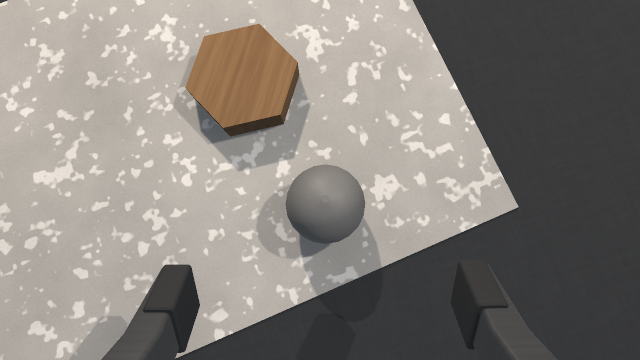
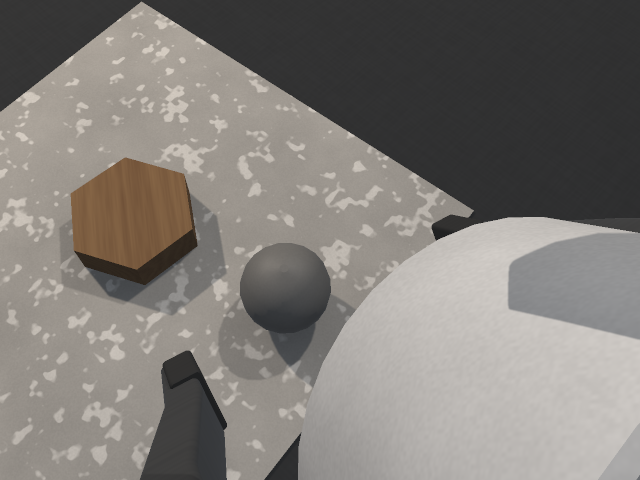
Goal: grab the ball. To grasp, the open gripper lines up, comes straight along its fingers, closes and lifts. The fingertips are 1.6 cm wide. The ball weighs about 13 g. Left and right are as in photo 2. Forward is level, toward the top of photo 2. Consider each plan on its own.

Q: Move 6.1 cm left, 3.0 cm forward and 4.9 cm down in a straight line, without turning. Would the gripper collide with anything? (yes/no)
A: yes

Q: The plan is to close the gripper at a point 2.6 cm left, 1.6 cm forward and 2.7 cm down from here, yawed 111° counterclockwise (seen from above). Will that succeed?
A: No.

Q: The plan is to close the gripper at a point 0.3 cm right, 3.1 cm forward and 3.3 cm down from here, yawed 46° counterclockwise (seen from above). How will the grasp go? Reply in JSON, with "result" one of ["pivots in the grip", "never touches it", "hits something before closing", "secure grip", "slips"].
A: {"result": "never touches it"}
